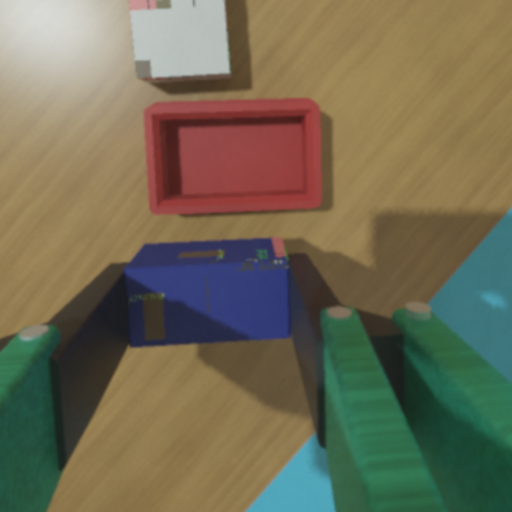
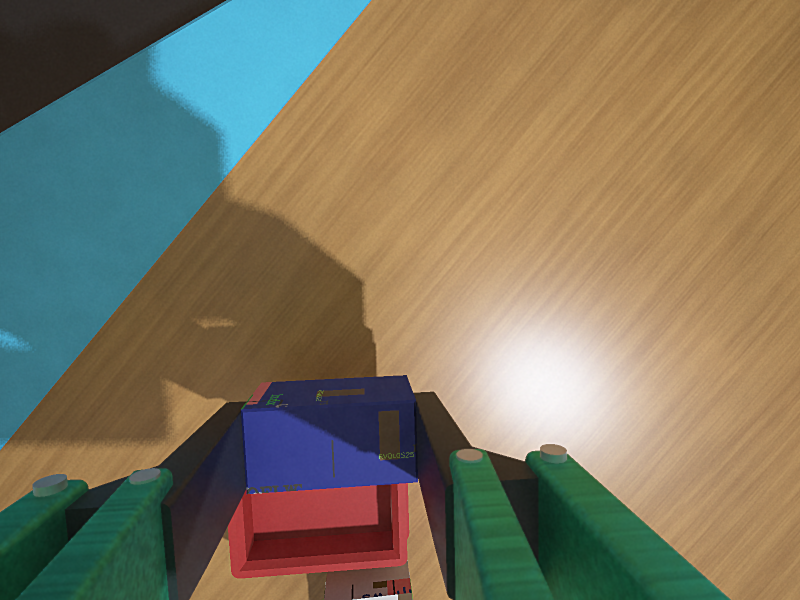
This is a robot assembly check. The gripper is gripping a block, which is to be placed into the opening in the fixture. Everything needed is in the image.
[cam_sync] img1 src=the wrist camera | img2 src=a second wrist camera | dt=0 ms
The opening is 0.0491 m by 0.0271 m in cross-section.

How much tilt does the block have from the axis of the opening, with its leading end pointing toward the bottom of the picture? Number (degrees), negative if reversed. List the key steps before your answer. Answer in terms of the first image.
Leading end at [215, 272]
20 mm back along its center line: [210, 297]
If it were straight, that would be at [211, 297]
The difference has a component of 0.0 px toward the top of the picture
At about 3.37 px/mm, that's 0.0 / 3.37 = 0.0 mm
Its tail end leans asin(0.0 / 20) = 0° that way
Answer: 0
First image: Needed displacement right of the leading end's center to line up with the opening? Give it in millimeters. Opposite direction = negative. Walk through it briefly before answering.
Leading end at [215, 272], opening at [234, 158]
Gap along the axis ≈ 4.0 mm
Pushed straight in, it lands at [215, 268]
Its miss has a component of 20.2 px left
Scale that way ≈ 2.97 px/mm
Offset = 20.2 / 2.97 = 6.8 mm
Answer: 6.8
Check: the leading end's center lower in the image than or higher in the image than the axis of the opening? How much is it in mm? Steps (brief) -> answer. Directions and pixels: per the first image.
Leading end at [215, 272], opening at [234, 158]
Gap along the axis ≈ 4.0 mm
Pushed straight in, it lands at [215, 268]
Its miss has a component of 110.1 px toward the bottom of the picture
Scale that way ≈ 2.91 px/mm
Offset = 110.1 / 2.91 = 37.8 mm
Answer: Lower, 37.8 mm
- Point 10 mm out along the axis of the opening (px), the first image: [234, 160]
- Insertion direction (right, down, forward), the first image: [-0.07, -0.10, 0.99]
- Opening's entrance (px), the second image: [318, 521]
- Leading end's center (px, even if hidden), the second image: [336, 413]
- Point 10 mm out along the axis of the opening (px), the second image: [314, 540]
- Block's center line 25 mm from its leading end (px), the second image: [331, 447]
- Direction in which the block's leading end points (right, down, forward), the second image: [-0.08, -0.10, 0.99]
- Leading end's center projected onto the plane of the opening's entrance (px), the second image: [337, 408]
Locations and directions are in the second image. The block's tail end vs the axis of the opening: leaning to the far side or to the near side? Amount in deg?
0°
